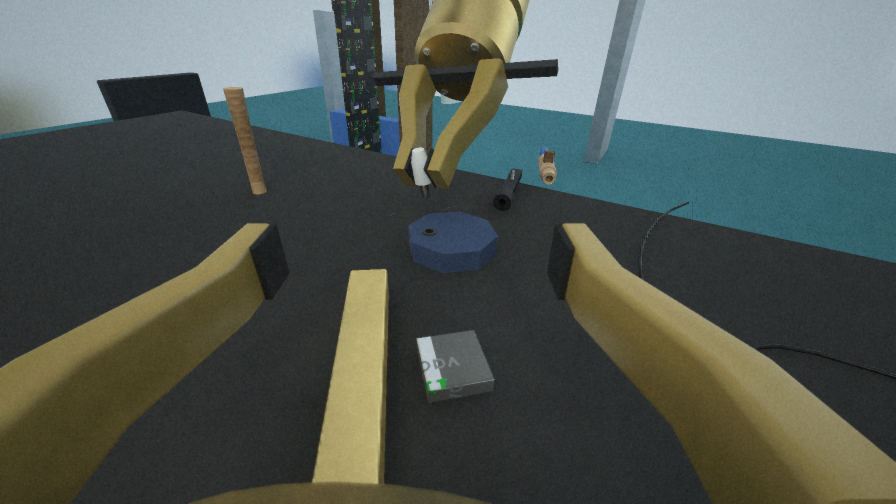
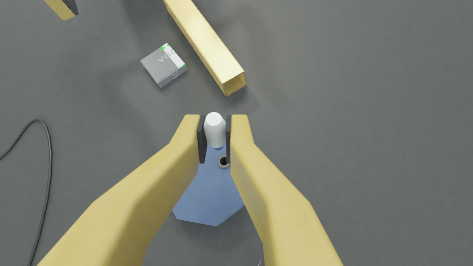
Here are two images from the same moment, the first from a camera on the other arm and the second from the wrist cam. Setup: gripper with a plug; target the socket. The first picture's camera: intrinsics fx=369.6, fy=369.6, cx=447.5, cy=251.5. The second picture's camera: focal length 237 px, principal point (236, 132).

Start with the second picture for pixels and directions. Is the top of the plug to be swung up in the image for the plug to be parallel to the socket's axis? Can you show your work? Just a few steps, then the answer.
Tip at (218, 146)
30 mm back along its center line: (214, 120)
If it were straight, that would be at (205, 127)
The difference has a component of 6.3 px up in the image
At about 2.03 px/mm, that's 6.3 / 2.03 = 3.1 mm
Its top leans asin(3.1 / 30) = 6° that way, so its tip points down in the image
So: no
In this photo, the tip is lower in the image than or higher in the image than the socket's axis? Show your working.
Tip at (218, 146), socket at (224, 160)
Gap along the axis ≈ 25.3 mm
Pushed straight in, it lands at (225, 157)
Its miss has a component of 3.1 px up in the image
Scale that way ≈ 1.46 px/mm
Offset = 3.1 / 1.46 = 2.1 mm
So: higher
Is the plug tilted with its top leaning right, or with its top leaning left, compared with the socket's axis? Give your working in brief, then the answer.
Tip at (218, 146)
30 mm back along its center line: (214, 120)
If it were straight, that would be at (205, 127)
The difference has a component of 7.7 px right
At about 2.16 px/mm, that's 7.7 / 2.16 = 3.6 mm
Its top leans asin(3.6 / 30) = 7° that way, so its tip points left
So: right
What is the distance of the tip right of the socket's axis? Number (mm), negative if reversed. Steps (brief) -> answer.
Tip at (218, 146), socket at (224, 160)
Gap along the axis ≈ 25.3 mm
Pushed straight in, it lands at (225, 157)
Its miss has a component of 1.5 px right
Scale that way ≈ 1.48 px/mm
Offset = 1.5 / 1.48 = 1.0 mm
So: 1.0
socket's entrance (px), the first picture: (429, 231)
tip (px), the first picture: (426, 197)
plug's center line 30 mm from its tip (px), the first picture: (418, 152)
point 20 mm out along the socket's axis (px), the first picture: (429, 204)
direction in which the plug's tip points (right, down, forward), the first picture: [0.12, 0.82, 0.56]
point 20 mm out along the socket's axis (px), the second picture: (218, 152)
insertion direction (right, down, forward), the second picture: [0.12, 0.35, 0.93]
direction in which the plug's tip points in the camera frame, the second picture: [0.00, 0.45, 0.89]
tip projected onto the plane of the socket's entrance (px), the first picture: (426, 232)
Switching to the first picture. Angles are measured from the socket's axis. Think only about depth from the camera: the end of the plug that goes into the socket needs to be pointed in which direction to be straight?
Toward the camera
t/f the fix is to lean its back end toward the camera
false
